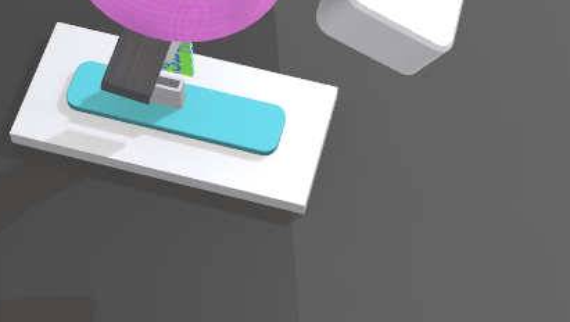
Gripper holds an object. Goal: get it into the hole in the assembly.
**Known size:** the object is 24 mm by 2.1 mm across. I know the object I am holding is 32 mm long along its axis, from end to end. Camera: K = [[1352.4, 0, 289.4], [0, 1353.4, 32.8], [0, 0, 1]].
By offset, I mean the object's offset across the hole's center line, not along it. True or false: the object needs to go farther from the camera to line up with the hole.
True
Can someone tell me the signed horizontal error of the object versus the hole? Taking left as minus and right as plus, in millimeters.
+6.8 mm
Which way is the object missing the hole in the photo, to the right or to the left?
It's missing it to the right.
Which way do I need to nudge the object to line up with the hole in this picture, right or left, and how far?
Left, 6.8 mm
